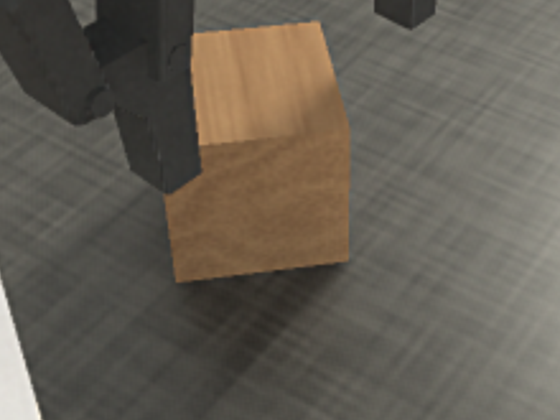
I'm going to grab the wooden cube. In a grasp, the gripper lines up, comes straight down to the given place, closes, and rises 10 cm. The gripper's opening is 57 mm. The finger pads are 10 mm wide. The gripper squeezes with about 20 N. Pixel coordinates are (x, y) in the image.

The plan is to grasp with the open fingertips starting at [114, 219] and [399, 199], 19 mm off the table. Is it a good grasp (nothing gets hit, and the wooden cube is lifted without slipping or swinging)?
Yes
